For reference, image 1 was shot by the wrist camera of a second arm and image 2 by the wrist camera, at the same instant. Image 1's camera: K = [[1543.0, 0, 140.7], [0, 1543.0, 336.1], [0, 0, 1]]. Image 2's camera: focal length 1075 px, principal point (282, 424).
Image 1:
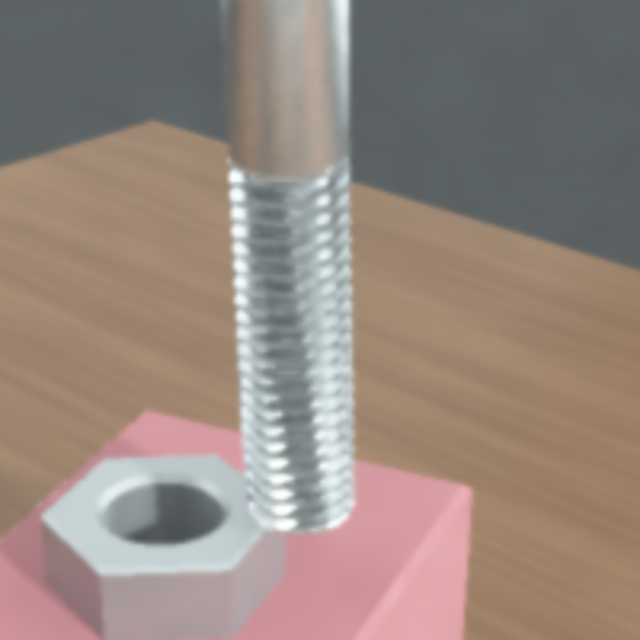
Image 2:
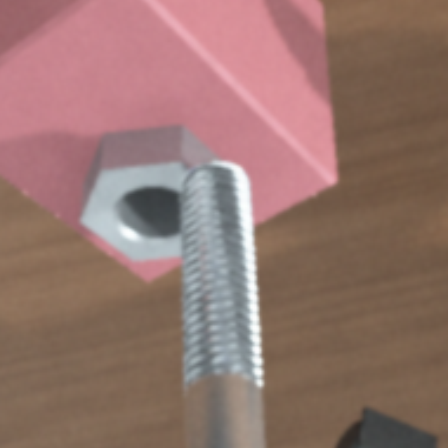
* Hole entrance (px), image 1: (163, 508)
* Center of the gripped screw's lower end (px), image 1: (299, 506)
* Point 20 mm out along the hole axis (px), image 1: (156, 316)
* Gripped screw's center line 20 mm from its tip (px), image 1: (293, 311)
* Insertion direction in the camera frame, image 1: [0.04, 0.90, 0.43]
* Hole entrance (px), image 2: (156, 216)
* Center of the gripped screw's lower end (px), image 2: (214, 182)
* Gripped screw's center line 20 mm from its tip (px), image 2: (219, 299)
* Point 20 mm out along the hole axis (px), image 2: (152, 324)
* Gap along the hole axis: 2.6 mm
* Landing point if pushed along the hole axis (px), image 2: (214, 168)
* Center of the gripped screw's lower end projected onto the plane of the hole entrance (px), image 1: (299, 530)
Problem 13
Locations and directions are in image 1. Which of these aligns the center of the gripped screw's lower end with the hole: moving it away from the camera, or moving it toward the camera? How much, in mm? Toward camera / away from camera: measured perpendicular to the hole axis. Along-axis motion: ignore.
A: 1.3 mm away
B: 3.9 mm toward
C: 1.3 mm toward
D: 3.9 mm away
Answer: D
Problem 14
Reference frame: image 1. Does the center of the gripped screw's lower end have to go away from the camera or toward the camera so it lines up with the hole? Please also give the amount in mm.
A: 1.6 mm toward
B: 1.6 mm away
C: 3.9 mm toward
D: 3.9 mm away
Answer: D
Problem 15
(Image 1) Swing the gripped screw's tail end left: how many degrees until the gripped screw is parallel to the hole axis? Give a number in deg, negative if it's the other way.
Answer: -2
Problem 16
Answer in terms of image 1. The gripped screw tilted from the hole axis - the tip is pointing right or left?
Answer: Right
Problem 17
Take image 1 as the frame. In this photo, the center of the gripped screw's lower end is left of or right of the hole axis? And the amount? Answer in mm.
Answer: 12.7 mm right
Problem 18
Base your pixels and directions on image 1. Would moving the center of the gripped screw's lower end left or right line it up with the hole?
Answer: Left
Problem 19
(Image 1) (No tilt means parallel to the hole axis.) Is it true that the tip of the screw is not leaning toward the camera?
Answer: Yes
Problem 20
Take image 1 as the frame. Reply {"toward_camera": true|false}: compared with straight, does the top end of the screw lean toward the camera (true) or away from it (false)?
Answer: {"toward_camera": true}
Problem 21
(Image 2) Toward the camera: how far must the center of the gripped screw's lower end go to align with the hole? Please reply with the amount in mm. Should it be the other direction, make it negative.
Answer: -10.3
